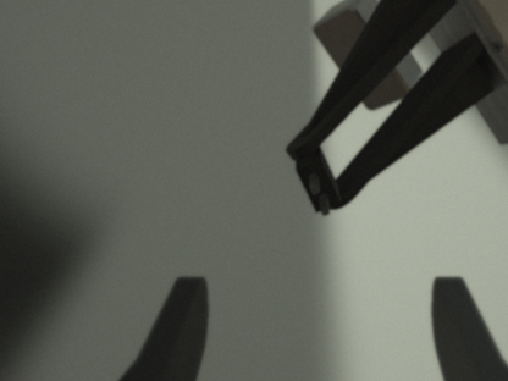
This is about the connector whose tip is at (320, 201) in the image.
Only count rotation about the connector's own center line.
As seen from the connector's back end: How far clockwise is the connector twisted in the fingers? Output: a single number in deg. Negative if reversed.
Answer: -11
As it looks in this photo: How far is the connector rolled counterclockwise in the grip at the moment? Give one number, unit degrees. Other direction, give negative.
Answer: -11
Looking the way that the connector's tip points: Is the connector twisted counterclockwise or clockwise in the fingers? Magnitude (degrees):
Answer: 11° counterclockwise
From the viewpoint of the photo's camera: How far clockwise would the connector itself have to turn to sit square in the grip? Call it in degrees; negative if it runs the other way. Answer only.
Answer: -11
